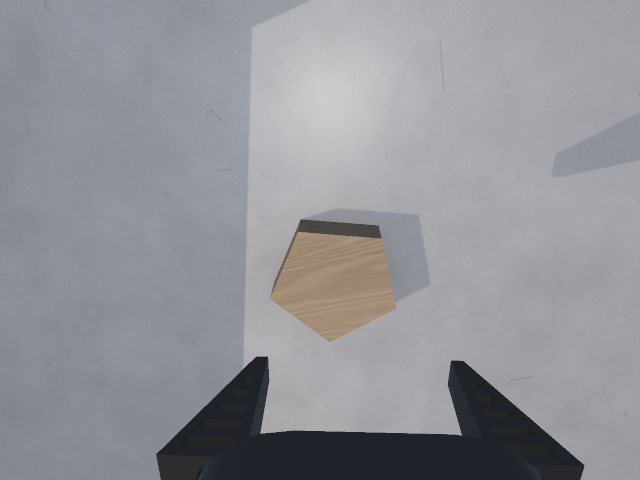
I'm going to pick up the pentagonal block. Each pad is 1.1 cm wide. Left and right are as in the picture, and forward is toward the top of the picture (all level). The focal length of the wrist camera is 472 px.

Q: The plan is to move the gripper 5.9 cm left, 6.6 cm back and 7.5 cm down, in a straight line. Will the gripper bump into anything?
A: No.

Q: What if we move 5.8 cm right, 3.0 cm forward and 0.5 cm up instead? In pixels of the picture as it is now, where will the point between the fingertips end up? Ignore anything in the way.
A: (543, 310)

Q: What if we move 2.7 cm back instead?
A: (356, 428)

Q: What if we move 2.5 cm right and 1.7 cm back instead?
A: (425, 408)

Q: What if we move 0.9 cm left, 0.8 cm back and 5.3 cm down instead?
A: (332, 310)
